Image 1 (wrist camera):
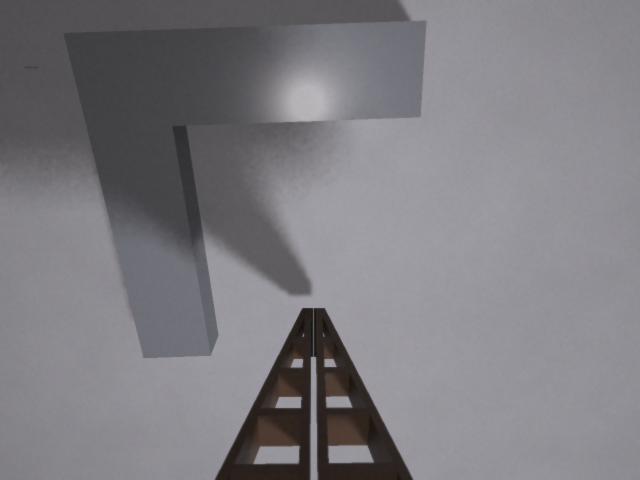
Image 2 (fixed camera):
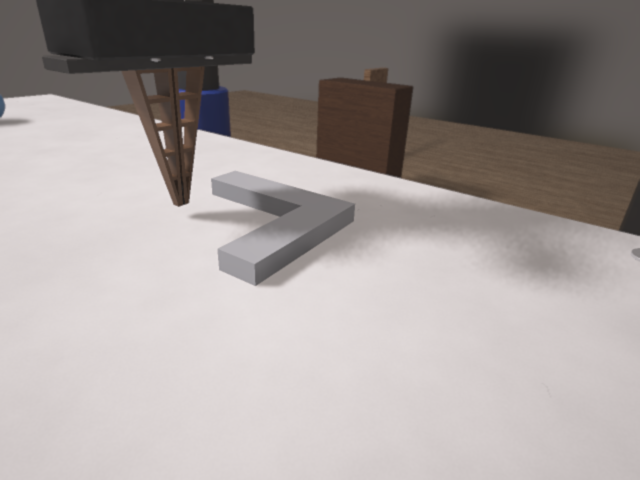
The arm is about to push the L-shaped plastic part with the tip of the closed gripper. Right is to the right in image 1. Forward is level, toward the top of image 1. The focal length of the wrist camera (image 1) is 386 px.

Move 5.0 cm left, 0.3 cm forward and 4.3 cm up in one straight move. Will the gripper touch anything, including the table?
No.
